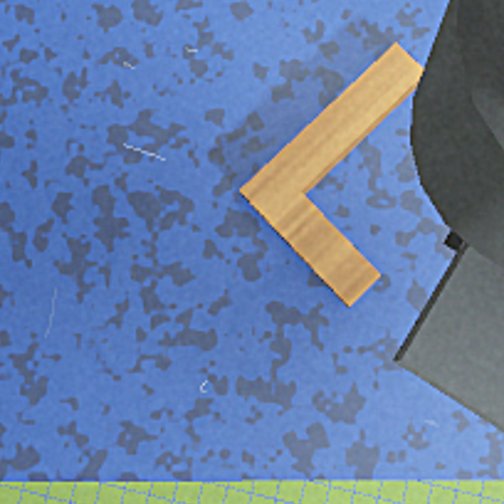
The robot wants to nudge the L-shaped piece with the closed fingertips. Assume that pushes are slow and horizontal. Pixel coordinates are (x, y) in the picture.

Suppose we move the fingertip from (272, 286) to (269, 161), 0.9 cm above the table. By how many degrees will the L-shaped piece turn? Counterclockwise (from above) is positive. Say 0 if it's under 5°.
-18
